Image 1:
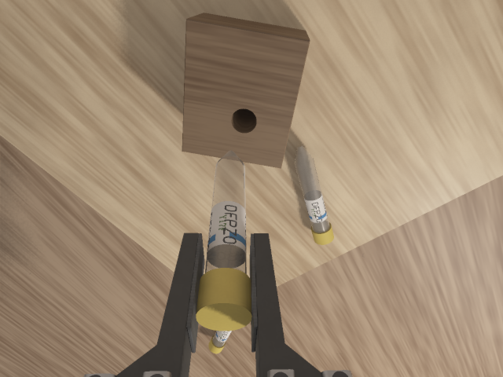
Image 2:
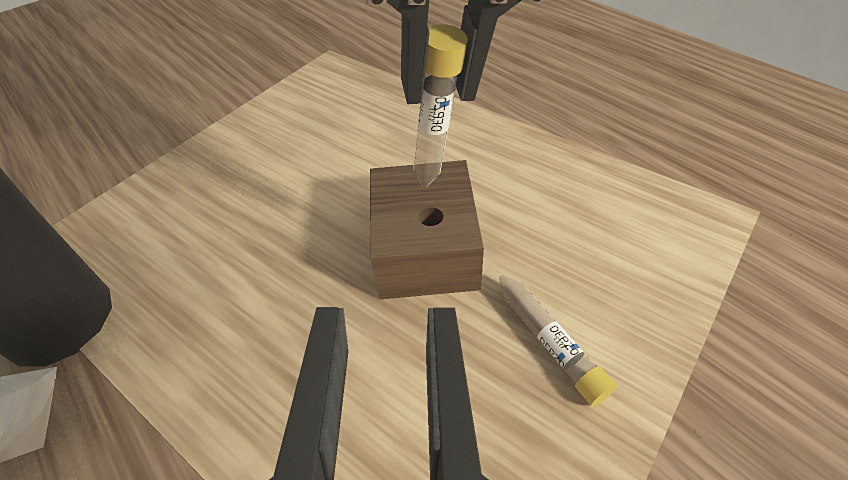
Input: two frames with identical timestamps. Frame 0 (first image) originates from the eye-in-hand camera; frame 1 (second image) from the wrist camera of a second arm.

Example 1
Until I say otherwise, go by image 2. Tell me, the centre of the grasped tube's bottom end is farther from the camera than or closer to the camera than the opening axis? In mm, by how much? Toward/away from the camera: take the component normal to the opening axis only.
closer, 6.6 mm

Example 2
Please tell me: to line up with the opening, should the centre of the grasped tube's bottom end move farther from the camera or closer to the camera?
farther

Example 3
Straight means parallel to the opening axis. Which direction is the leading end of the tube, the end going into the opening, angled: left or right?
left

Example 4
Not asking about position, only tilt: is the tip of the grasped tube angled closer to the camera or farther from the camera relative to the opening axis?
farther

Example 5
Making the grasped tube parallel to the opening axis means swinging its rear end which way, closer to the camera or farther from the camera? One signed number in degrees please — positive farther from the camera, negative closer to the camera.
7
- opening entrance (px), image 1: (243, 121)
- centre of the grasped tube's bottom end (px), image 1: (230, 153)
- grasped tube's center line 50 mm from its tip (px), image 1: (228, 218)
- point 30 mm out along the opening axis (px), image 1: (238, 140)
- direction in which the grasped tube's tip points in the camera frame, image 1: [-0.02, -0.65, 0.76]
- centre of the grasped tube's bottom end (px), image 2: (424, 185)
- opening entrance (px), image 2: (430, 216)
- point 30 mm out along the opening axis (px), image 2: (428, 182)
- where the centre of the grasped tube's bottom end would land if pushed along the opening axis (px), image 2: (427, 224)
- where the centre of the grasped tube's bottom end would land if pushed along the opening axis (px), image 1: (238, 129)
